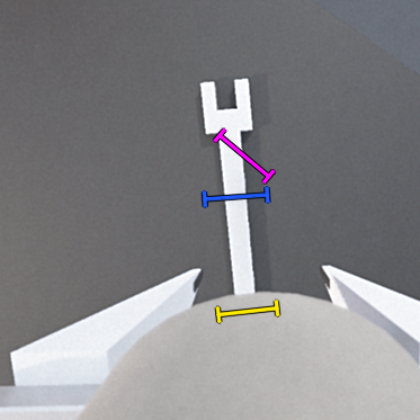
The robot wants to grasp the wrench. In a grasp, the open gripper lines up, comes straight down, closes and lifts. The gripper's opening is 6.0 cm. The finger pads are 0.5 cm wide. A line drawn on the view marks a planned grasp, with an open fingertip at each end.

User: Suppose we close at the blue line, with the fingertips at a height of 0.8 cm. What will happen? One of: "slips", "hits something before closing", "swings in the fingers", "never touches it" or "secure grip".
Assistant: secure grip
